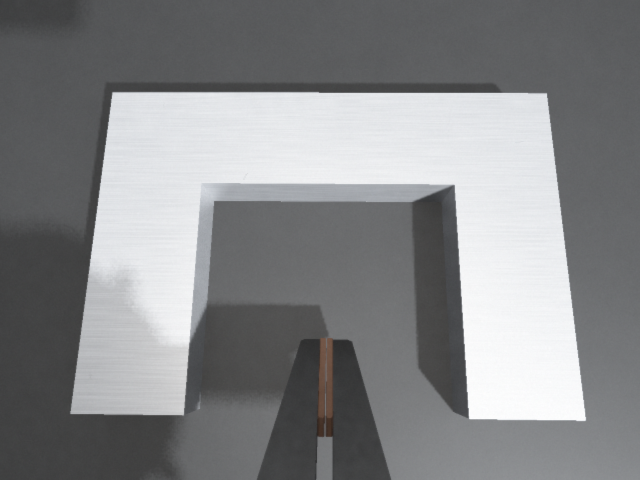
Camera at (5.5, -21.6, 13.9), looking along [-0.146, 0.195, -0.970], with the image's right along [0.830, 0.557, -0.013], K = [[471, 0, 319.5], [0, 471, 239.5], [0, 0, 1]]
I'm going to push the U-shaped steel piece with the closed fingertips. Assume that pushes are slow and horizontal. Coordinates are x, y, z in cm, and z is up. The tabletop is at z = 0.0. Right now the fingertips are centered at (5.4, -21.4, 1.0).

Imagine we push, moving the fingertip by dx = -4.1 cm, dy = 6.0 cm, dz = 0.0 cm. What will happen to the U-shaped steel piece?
It slides along with almost no turn.

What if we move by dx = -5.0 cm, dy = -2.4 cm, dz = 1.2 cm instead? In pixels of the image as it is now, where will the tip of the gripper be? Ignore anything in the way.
(104, 312)
